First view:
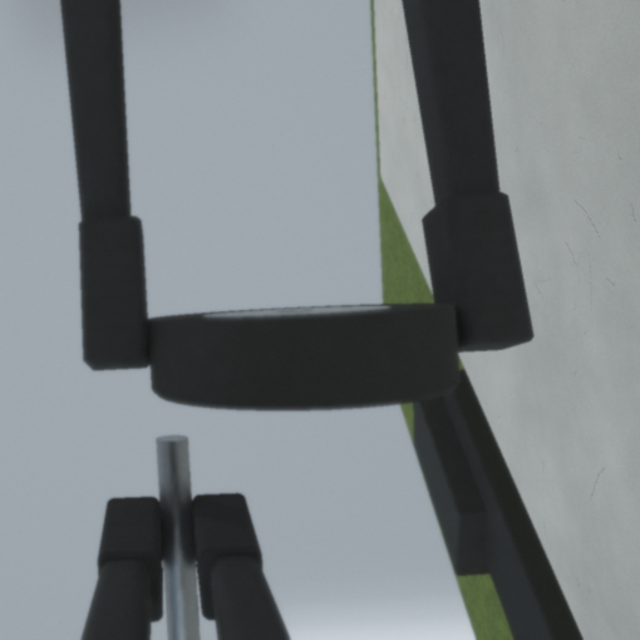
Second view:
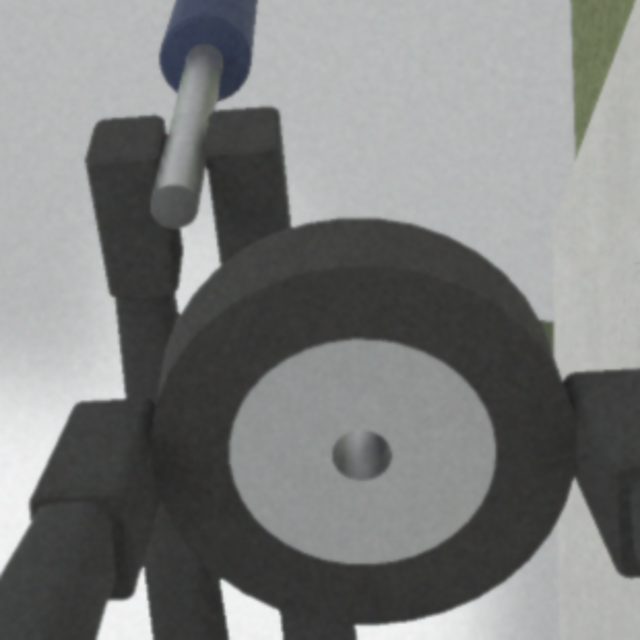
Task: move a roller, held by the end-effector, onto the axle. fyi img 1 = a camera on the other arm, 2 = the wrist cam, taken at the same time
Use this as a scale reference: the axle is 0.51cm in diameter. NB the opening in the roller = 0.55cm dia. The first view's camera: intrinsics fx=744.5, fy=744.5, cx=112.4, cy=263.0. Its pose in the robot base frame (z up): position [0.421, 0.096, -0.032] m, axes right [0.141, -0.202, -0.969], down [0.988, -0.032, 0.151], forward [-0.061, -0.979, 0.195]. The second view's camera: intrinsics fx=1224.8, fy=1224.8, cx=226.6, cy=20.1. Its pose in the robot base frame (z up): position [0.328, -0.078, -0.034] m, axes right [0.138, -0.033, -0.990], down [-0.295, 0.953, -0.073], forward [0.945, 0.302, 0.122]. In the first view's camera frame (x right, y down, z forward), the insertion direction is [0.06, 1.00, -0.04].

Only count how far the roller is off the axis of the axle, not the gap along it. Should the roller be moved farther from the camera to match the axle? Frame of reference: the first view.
Yes
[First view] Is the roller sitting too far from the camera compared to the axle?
No
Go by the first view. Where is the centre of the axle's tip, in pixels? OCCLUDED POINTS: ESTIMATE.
(171,438)
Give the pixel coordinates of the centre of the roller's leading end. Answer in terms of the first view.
(298,388)
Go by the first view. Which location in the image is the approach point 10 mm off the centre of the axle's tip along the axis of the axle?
(168,374)
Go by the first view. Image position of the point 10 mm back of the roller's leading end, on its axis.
(293,312)
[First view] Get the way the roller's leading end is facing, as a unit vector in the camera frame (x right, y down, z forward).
[0.05, 1.00, -0.04]
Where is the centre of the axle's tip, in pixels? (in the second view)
(174,206)
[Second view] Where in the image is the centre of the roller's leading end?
(356,390)
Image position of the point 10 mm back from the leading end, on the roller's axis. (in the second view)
(361,454)
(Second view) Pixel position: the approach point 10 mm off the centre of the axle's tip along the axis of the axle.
(165,252)
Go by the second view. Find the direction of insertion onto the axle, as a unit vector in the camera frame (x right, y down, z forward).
[0.05, -0.30, 0.95]
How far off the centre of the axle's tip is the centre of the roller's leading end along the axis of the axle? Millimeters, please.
9 mm
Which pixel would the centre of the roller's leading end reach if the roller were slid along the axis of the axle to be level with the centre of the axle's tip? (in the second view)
(352,340)
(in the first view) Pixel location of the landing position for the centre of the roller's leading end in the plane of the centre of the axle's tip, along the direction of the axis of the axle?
(303,457)
